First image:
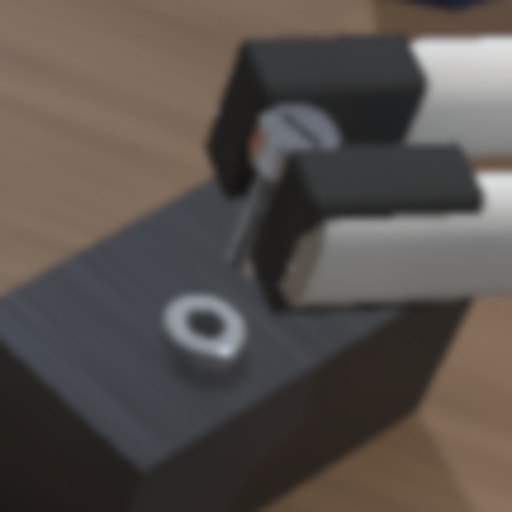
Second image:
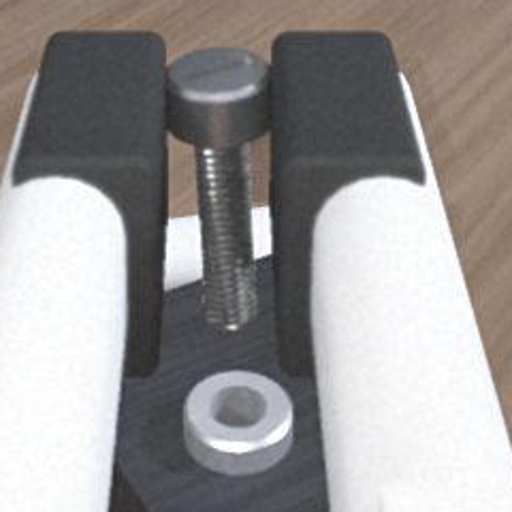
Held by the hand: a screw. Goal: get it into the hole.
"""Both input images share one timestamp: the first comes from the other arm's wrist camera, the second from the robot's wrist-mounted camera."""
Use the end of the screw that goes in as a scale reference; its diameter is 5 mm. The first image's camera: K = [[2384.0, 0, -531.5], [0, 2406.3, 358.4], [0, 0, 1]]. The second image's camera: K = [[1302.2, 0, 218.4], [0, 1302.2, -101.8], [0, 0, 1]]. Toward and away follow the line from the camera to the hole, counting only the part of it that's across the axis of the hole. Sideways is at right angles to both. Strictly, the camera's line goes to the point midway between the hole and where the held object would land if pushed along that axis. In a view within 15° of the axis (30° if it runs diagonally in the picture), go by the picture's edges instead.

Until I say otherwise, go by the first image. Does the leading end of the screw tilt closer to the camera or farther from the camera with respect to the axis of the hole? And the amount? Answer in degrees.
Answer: 2.4° farther

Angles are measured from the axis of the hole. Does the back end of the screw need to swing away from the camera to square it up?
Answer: Yes
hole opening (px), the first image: (205, 323)
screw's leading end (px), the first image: (242, 264)
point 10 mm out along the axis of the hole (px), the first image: (225, 272)
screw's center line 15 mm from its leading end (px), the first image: (275, 187)
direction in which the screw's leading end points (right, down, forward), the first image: [-0.03, 0.62, 0.79]
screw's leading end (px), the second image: (230, 313)
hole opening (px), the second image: (237, 406)
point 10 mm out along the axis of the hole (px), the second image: (238, 322)
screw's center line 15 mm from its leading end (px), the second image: (223, 175)
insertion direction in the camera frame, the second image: [0.00, 0.94, 0.35]
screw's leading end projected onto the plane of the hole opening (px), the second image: (230, 418)
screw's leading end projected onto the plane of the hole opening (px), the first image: (218, 326)

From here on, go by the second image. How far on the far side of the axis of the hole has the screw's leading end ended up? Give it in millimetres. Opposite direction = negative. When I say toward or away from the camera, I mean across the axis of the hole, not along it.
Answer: -1.6

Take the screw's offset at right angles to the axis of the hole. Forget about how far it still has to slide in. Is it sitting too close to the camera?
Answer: Yes
